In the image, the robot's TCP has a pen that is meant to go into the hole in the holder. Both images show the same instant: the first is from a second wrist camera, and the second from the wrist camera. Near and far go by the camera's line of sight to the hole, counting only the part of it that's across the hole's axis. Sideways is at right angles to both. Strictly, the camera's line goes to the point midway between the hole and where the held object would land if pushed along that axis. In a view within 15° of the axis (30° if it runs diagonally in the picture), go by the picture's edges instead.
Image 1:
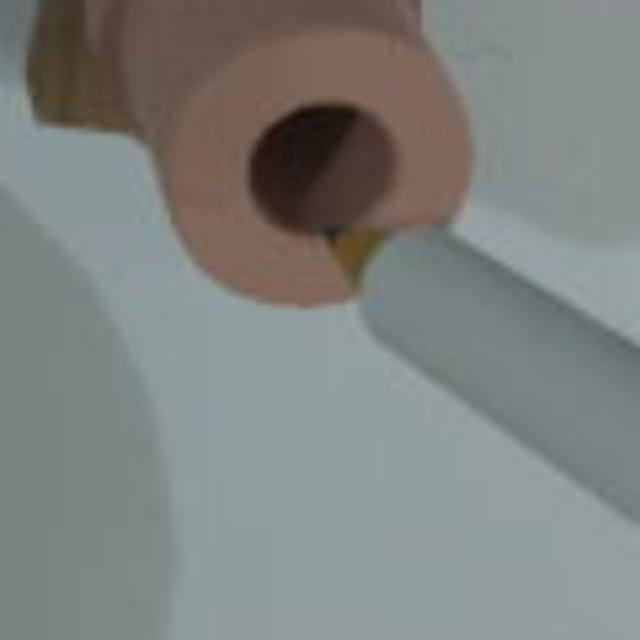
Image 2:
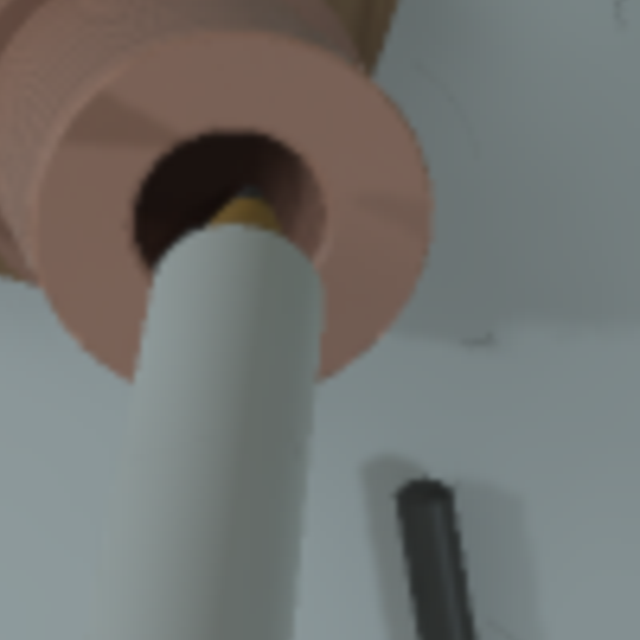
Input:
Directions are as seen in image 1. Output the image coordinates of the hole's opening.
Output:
(322, 173)

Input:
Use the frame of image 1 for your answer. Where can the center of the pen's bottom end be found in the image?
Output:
(329, 232)

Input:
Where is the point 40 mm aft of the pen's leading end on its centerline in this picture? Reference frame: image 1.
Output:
(583, 396)

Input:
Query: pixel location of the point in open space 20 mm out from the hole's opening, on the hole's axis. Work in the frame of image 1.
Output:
(376, 297)

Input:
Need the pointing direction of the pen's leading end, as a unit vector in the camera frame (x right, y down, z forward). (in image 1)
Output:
[-0.40, -0.15, 0.90]

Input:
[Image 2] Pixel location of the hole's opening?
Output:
(230, 221)

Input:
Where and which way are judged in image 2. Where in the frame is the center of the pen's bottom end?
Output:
(252, 193)

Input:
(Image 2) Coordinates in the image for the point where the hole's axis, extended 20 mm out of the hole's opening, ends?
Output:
(296, 305)

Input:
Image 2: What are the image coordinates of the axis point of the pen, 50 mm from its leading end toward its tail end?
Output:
(195, 585)

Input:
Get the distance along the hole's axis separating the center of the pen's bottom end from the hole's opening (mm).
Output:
4.4 mm

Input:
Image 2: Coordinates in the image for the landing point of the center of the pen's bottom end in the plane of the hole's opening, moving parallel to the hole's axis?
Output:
(238, 177)

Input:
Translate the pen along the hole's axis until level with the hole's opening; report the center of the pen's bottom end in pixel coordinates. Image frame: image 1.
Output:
(318, 206)

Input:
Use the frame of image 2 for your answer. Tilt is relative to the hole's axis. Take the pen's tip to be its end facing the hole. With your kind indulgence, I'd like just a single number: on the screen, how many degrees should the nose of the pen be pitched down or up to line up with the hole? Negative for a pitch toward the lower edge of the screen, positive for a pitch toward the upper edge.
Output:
-11°

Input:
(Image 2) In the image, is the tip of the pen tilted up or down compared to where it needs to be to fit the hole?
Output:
up

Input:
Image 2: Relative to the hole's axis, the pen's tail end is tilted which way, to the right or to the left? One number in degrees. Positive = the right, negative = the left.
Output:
-14

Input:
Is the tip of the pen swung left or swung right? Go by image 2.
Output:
It's swung right.

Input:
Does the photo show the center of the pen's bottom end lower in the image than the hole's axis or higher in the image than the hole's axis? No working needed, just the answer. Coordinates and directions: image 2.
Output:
higher
